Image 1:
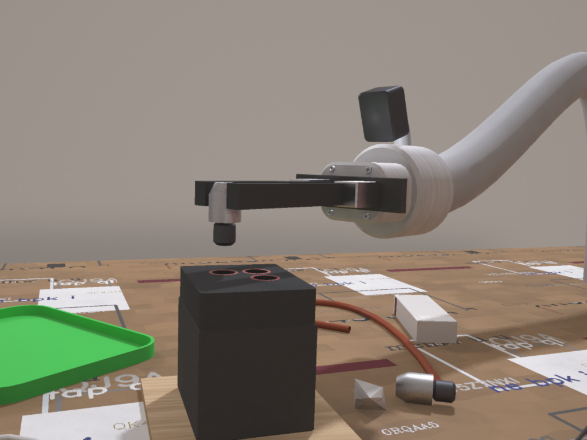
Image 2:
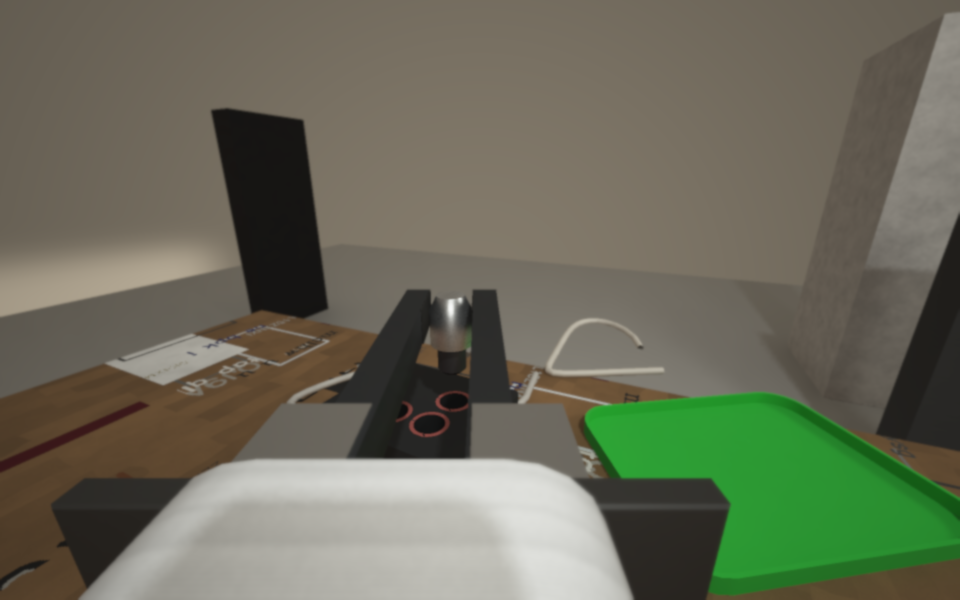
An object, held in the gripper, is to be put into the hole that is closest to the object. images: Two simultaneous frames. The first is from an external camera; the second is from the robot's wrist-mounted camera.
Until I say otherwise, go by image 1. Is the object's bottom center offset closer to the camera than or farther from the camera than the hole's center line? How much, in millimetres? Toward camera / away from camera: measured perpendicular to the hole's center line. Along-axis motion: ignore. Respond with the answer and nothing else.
0.2 mm closer
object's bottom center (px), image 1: x=224, y=244
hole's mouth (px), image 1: x=223, y=272
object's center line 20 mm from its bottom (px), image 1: x=225, y=211
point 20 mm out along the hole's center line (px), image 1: x=224, y=239
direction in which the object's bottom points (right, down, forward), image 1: [-0.03, 1.00, 0.09]
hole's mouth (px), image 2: x=453, y=400
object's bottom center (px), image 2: x=452, y=370
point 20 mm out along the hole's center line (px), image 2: x=452, y=363
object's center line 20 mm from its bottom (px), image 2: x=451, y=330
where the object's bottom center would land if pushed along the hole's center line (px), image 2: x=453, y=400
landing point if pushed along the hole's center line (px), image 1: x=223, y=272
